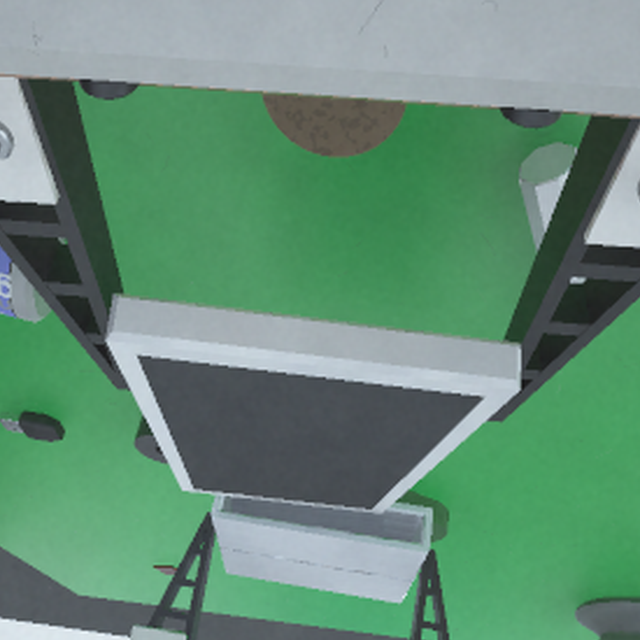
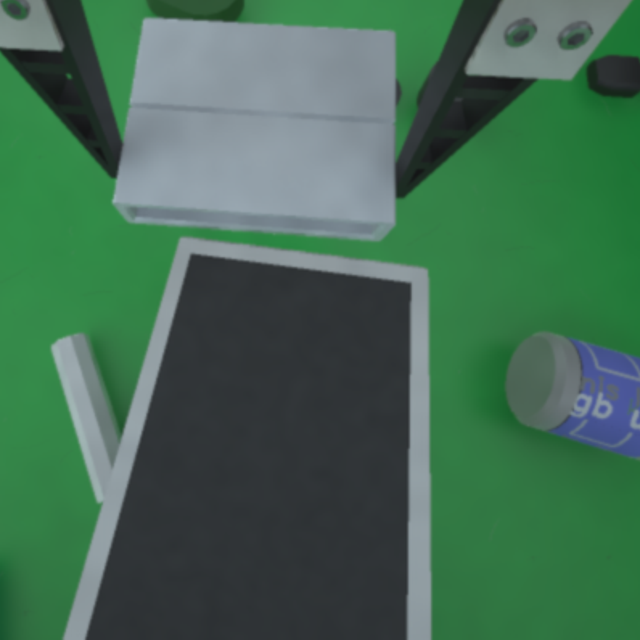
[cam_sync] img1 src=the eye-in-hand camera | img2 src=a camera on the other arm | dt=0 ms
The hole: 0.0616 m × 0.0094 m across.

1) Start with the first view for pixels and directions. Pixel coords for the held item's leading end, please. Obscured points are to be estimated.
(283, 491)
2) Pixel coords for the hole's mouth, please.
(322, 512)
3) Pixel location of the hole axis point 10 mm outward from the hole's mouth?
(323, 498)
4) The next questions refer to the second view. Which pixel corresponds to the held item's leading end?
(298, 256)
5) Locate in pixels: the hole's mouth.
(252, 222)
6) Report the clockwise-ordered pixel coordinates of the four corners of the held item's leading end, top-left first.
(186, 236), (422, 266), (416, 276), (189, 247)
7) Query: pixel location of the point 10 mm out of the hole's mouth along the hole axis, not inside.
(249, 261)
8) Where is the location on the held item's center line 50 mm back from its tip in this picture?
(267, 476)
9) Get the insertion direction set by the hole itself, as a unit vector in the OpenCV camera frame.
[0.09, -0.96, 0.25]
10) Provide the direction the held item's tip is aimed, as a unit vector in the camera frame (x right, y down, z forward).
[0.19, -0.87, 0.47]
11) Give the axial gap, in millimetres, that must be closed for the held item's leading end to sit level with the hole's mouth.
7.3 mm
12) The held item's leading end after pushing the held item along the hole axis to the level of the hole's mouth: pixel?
(300, 228)
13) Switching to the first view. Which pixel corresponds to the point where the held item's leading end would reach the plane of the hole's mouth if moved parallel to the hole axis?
(284, 501)
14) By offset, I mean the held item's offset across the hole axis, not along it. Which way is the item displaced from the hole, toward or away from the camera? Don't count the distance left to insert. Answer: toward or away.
away
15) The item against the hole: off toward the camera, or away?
away
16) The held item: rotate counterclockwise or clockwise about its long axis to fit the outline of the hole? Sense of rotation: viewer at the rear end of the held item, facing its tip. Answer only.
clockwise
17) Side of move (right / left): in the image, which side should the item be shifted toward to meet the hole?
Right
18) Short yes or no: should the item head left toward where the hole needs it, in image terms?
No
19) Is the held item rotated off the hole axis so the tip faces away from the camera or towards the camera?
away
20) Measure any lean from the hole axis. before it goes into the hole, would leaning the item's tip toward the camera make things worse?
no
